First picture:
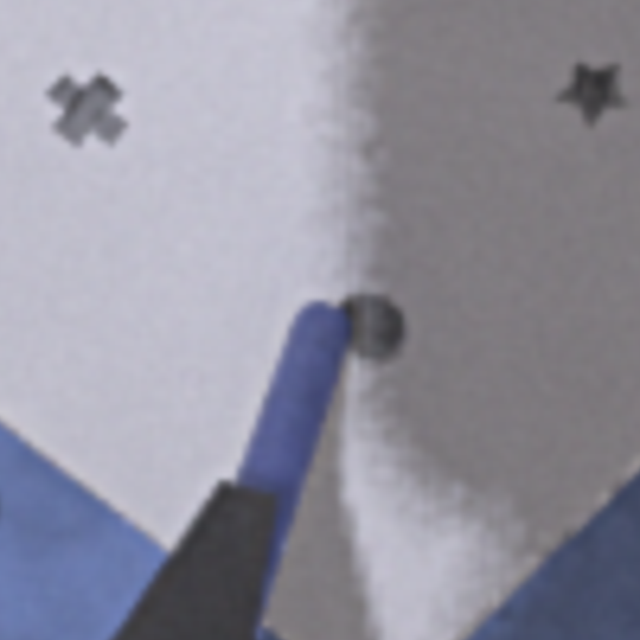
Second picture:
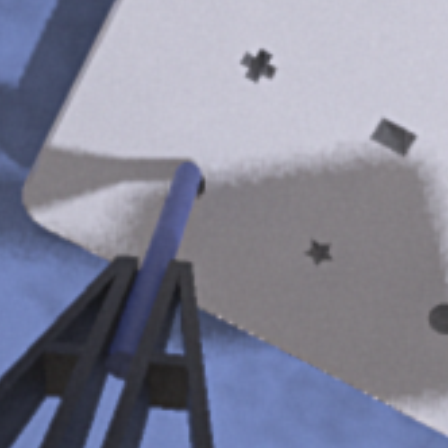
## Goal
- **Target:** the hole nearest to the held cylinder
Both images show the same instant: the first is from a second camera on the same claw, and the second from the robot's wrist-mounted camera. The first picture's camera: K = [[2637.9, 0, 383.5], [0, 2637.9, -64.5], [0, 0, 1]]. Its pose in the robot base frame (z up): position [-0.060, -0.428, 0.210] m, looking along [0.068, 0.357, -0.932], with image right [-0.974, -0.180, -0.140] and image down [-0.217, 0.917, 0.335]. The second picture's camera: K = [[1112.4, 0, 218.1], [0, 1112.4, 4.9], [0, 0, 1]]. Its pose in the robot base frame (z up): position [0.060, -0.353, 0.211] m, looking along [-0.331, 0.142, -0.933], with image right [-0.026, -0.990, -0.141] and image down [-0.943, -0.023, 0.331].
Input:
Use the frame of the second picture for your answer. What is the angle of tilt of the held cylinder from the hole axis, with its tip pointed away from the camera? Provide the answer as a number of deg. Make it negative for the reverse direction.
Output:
0.0
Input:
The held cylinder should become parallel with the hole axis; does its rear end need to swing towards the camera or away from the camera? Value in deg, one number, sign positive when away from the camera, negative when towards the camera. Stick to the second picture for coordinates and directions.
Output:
0.0
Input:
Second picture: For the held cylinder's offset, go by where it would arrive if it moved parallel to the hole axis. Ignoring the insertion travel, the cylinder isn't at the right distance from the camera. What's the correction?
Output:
Move it farther from the camera.
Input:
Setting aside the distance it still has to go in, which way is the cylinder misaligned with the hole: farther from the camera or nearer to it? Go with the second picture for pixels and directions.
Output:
Nearer
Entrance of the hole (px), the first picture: [367, 330]
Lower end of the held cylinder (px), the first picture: [321, 329]
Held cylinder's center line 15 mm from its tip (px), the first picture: [292, 417]
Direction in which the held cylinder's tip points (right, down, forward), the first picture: [0.14, -0.33, 0.93]
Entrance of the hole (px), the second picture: [190, 185]
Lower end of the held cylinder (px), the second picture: [188, 173]
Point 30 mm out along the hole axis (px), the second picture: [162, 265]
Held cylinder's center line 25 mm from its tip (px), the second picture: [166, 238]
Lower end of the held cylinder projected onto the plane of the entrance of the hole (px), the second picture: [190, 169]
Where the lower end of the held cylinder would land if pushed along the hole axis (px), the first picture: [325, 319]
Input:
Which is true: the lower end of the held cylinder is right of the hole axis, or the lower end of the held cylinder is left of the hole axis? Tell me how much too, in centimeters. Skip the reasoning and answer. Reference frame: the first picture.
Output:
0.4 cm left
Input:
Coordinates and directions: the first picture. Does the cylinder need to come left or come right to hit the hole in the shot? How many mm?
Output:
Right, 4 mm
